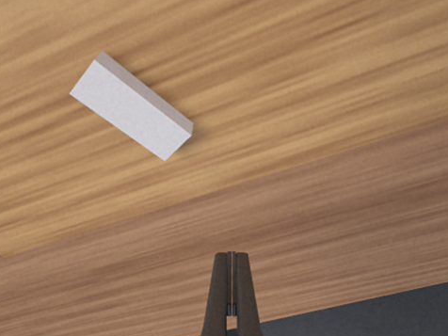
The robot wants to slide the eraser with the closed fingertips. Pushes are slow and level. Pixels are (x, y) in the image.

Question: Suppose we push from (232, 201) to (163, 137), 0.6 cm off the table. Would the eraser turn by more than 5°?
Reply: No
